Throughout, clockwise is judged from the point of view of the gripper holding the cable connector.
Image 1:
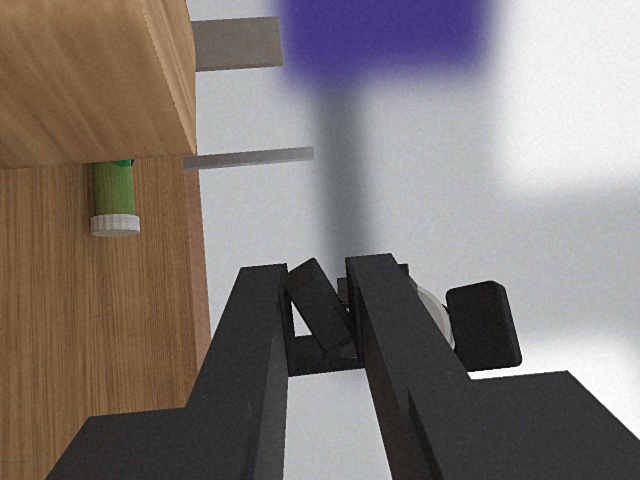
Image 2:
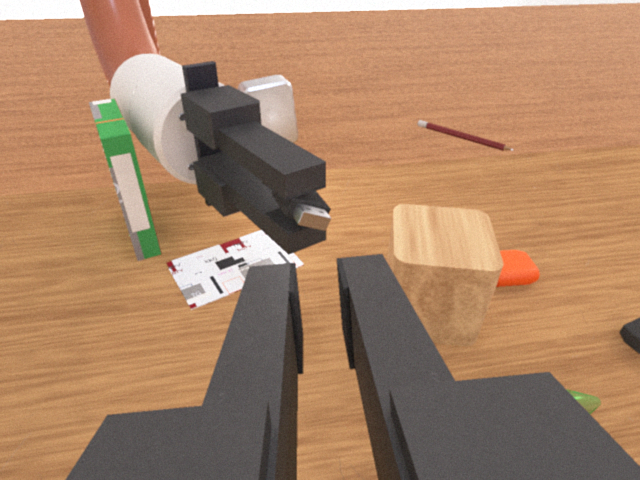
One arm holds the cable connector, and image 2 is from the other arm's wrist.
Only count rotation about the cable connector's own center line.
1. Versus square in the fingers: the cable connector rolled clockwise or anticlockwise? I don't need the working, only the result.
anticlockwise
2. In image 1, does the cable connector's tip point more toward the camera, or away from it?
away
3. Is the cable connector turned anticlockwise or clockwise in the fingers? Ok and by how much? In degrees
26° anticlockwise
